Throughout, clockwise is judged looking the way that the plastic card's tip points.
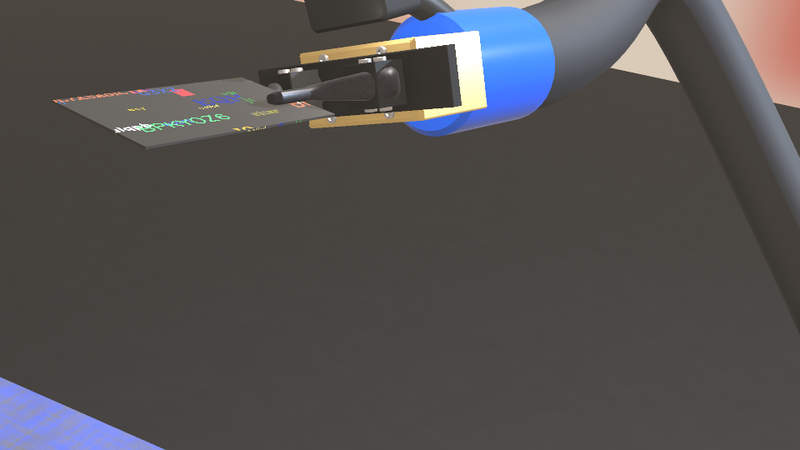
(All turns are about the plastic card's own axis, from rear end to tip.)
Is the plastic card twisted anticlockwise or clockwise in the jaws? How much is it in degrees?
Anticlockwise, 19.6 degrees

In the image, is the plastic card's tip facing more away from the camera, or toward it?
Toward

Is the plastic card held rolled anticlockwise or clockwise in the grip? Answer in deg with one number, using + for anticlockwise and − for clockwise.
19.6
